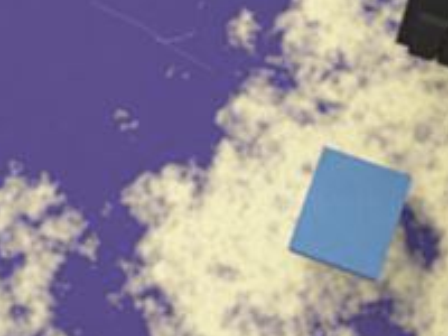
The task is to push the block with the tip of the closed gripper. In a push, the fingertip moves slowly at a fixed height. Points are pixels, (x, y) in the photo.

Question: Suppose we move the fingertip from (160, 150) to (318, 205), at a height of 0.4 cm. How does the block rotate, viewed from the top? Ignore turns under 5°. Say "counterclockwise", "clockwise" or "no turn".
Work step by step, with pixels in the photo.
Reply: In the photo, it goes mostly right.
The center of mass is at (349, 214).
The push's line passes through the center of mass.
Pushing right, through the center of mass, slides it with almost no turn.
Answer: no turn
